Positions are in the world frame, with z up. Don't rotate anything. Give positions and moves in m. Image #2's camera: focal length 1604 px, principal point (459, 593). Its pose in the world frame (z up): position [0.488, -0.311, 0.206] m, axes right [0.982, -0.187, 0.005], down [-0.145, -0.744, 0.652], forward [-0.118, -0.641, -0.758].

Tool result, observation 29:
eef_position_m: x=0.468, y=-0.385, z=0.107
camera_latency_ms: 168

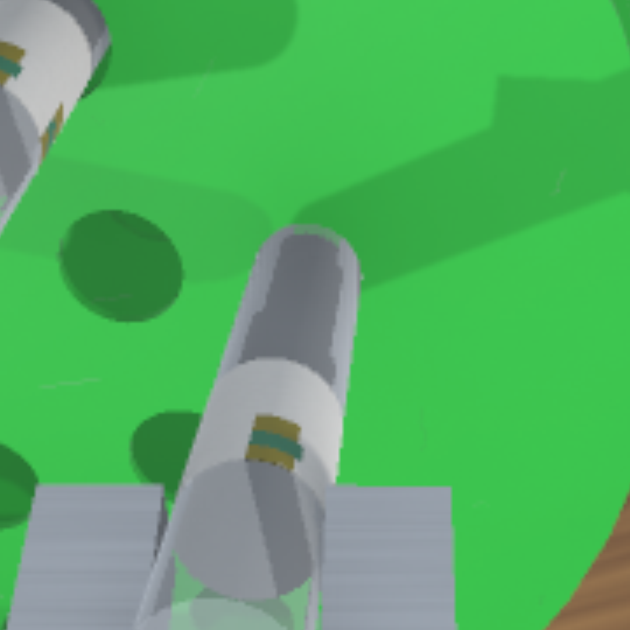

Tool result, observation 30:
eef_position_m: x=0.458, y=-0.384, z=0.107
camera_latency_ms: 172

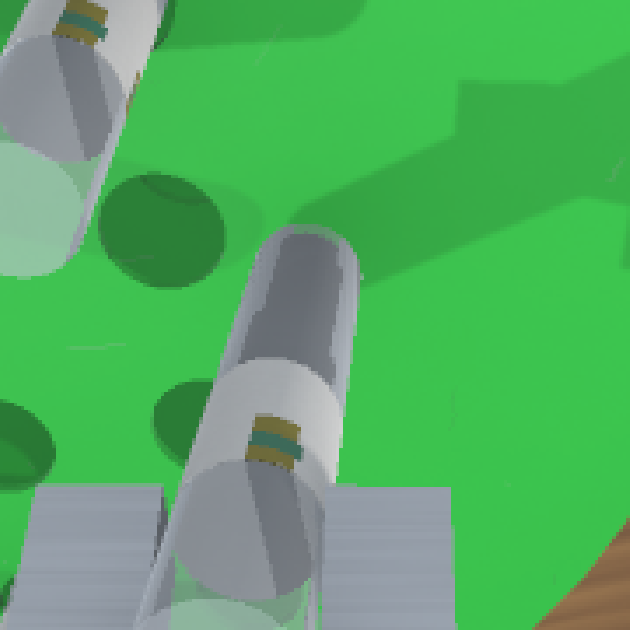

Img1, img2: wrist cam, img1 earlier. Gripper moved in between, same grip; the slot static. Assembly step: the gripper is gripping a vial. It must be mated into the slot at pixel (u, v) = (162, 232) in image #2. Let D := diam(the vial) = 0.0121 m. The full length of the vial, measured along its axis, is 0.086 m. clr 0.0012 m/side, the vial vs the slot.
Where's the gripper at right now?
x=0.458, y=-0.384, z=0.107
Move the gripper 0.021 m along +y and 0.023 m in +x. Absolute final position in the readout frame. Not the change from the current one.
x=0.481, y=-0.363, z=0.107
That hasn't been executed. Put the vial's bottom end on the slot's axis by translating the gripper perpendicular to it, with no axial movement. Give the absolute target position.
x=0.442, y=-0.379, z=0.107
